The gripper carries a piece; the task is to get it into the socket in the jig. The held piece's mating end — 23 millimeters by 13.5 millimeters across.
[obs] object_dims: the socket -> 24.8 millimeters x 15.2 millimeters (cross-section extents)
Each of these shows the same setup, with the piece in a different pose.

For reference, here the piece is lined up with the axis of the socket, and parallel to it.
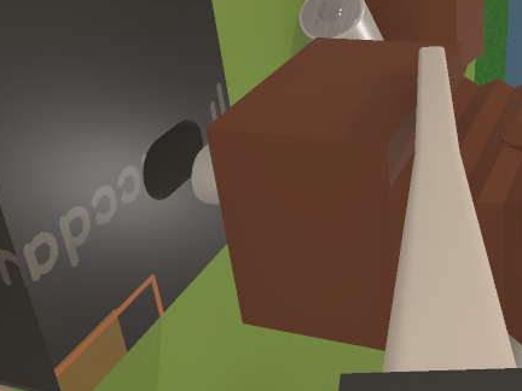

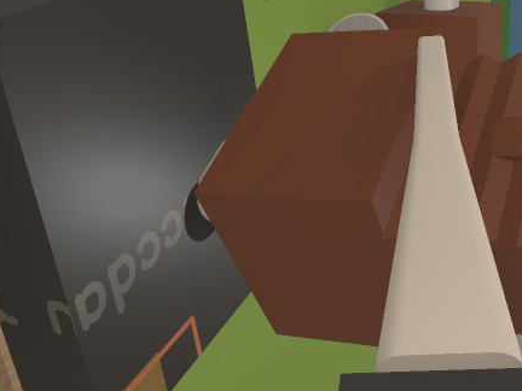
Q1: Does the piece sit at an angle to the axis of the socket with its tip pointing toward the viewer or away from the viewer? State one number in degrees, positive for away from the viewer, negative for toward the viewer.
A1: 3
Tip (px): (221, 178)
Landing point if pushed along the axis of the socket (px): (209, 177)
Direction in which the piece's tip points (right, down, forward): [-0.92, 0.00, 0.38]

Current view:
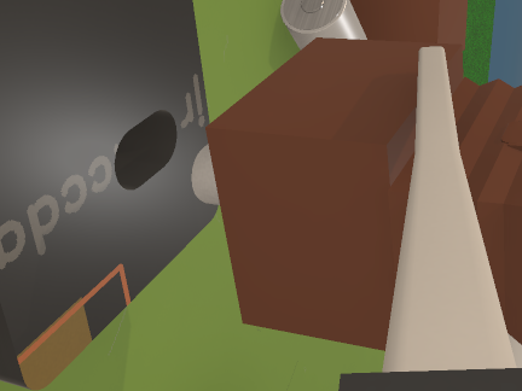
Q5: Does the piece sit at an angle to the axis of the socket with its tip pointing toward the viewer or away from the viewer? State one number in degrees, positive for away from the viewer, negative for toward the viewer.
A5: 2
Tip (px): (217, 163)
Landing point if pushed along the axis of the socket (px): (151, 152)
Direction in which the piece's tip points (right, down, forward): [-0.94, -0.08, 0.34]

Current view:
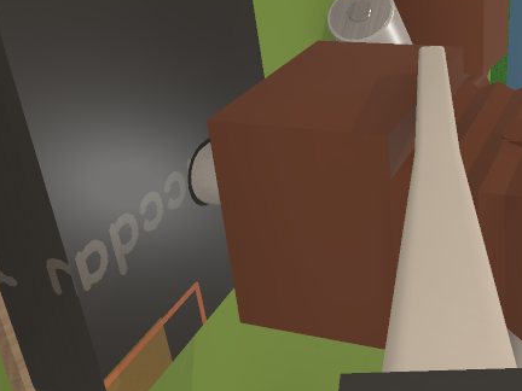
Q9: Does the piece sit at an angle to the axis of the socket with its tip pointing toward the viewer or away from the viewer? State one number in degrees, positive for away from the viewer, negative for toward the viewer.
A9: 0
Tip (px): (217, 164)
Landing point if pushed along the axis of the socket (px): (216, 164)
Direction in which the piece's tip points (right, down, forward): [-0.94, -0.07, 0.34]

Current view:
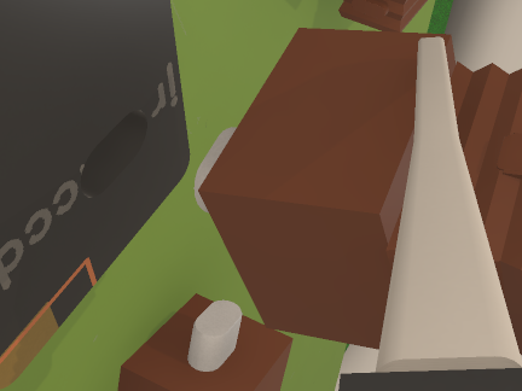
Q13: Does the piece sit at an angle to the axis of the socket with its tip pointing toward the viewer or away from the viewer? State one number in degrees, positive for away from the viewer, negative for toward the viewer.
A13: 11
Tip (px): (218, 168)
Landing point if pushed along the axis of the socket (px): (135, 133)
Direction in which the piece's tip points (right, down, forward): [-0.94, -0.08, 0.34]

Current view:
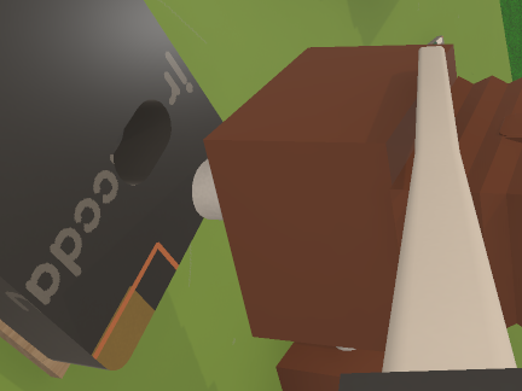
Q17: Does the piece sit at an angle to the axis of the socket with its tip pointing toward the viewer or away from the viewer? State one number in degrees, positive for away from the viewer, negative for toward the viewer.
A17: -5
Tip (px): (217, 179)
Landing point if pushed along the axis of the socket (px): (119, 175)
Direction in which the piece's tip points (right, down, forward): [-0.94, -0.01, 0.34]

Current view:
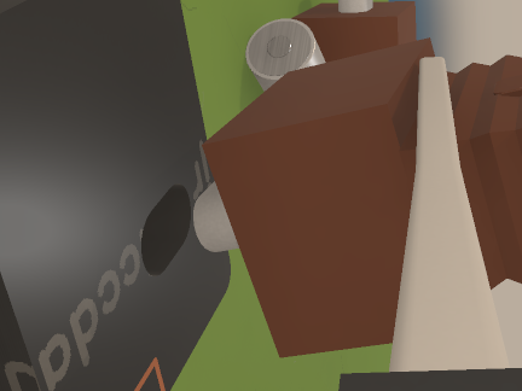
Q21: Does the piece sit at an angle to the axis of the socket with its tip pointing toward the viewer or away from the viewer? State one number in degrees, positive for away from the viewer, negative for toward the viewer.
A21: 7
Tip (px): (216, 213)
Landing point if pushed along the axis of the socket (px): (181, 212)
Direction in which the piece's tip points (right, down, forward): [-0.94, 0.21, 0.28]

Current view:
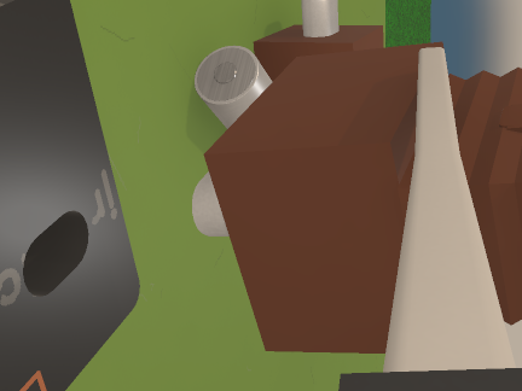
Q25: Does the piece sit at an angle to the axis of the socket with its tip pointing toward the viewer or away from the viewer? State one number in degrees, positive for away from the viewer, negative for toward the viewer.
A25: 4
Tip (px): (215, 196)
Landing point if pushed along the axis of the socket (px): (67, 185)
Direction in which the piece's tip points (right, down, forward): [-0.95, 0.07, 0.30]
